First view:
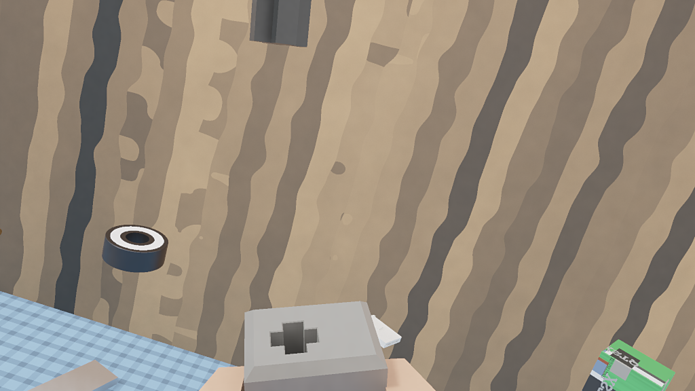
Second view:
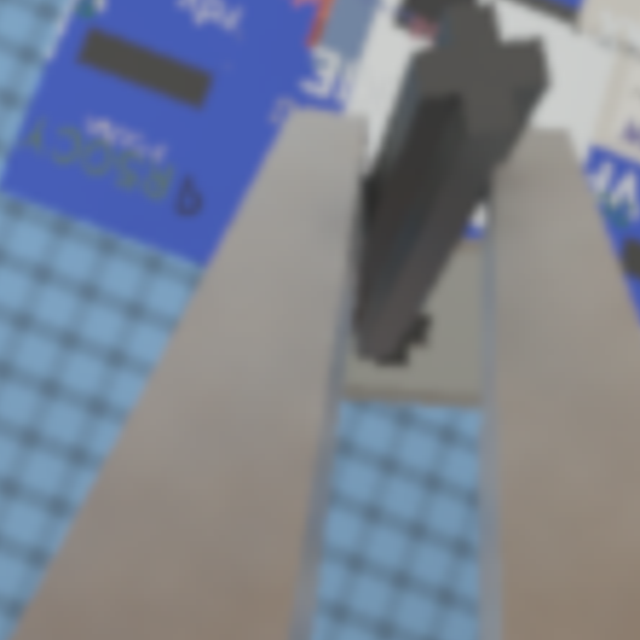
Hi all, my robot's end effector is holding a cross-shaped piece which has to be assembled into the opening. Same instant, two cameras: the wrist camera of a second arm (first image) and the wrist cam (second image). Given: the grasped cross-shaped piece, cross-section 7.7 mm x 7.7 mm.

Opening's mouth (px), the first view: (294, 336)
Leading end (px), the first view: (278, 43)
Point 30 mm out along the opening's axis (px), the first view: (290, 188)
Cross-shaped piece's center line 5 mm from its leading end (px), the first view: (281, 7)
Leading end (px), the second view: (367, 316)
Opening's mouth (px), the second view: (393, 327)
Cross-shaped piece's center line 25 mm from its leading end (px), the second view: (401, 240)
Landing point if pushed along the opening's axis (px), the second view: (382, 334)
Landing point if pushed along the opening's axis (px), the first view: (288, 340)

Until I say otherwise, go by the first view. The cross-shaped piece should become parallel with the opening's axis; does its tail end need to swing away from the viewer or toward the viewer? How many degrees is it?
12° toward

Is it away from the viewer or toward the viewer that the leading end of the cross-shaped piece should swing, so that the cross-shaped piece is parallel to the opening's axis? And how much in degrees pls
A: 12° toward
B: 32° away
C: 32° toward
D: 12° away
D

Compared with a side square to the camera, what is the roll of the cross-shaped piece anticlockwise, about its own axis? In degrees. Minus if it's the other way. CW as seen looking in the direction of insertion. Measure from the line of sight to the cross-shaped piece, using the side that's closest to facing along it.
15

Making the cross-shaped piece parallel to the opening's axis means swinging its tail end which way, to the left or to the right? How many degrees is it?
7° left

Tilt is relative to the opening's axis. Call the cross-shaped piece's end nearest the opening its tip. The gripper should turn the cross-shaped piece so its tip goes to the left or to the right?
So the tip goes to the right.

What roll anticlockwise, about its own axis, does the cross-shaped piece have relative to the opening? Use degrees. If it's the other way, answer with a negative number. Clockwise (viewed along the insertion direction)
12

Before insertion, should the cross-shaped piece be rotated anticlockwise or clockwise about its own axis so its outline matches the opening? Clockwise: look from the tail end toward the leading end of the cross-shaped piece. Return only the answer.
Clockwise

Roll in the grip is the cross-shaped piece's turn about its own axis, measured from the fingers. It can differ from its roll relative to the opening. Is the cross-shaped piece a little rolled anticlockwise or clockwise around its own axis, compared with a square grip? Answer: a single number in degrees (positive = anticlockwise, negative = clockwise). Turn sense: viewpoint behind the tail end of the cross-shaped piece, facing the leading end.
13

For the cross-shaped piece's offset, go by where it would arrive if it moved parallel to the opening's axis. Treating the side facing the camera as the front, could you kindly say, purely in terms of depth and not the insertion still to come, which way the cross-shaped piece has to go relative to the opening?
Toward the back

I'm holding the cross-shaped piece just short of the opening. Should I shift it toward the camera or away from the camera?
I should shift it away from the camera.
